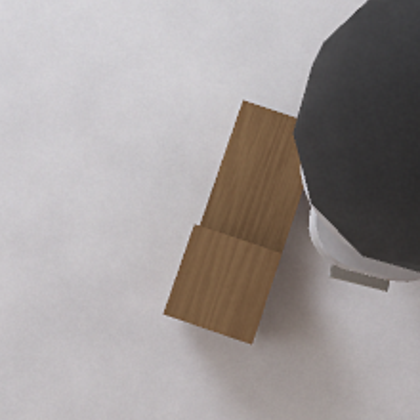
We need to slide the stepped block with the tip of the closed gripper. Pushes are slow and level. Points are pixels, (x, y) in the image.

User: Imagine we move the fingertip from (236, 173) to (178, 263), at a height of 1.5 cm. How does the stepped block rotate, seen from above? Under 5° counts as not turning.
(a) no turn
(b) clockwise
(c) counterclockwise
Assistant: c
